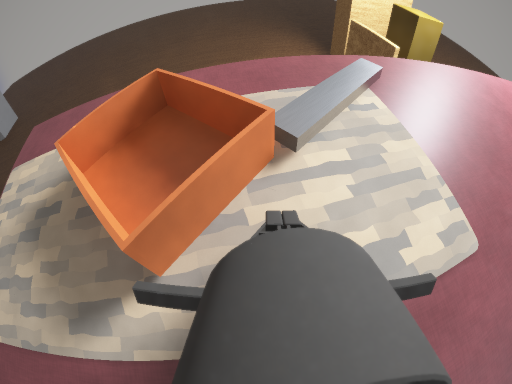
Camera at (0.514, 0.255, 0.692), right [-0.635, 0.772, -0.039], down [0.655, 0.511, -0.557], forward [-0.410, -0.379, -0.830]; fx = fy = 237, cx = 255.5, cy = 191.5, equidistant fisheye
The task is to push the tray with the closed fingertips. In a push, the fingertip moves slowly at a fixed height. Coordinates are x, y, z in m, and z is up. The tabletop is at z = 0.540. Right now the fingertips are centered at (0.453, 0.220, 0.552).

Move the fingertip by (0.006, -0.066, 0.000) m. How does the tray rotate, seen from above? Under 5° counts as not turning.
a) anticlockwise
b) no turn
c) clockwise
b
